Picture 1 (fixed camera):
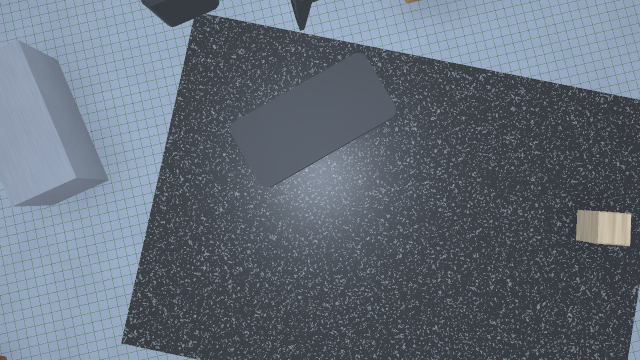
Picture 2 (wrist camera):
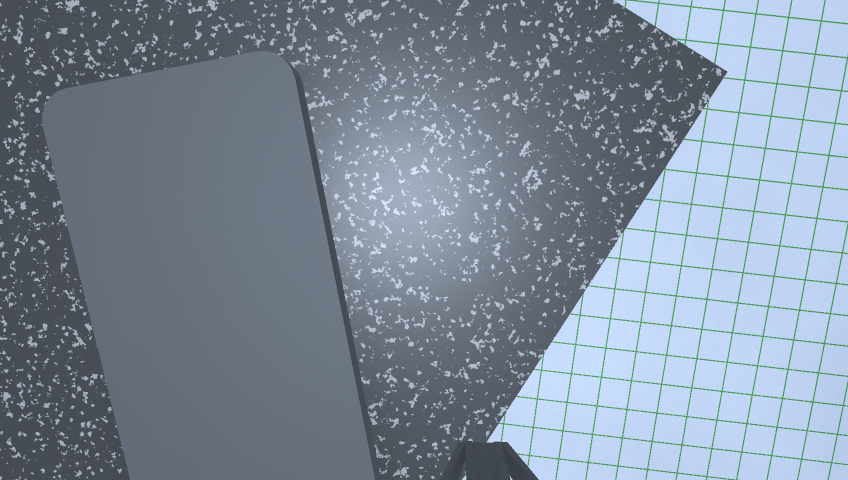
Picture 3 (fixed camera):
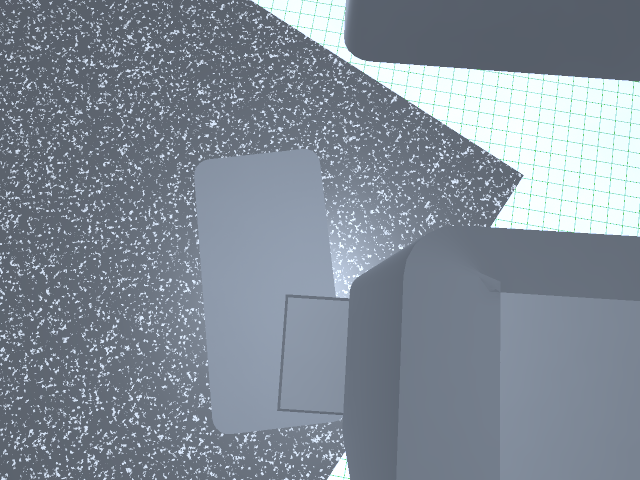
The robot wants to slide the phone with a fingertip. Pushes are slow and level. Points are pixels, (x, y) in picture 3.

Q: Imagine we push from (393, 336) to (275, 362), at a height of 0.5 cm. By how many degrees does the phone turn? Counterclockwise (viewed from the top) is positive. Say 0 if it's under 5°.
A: -25
